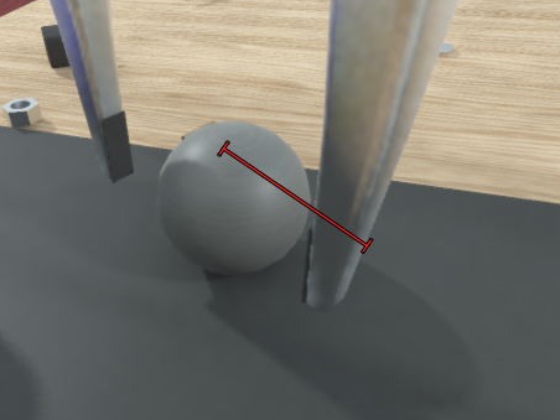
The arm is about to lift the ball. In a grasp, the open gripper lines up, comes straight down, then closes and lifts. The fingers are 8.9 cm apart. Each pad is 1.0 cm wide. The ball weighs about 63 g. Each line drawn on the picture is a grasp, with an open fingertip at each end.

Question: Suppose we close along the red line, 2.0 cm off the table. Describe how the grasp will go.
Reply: It slips out as the fingers close.
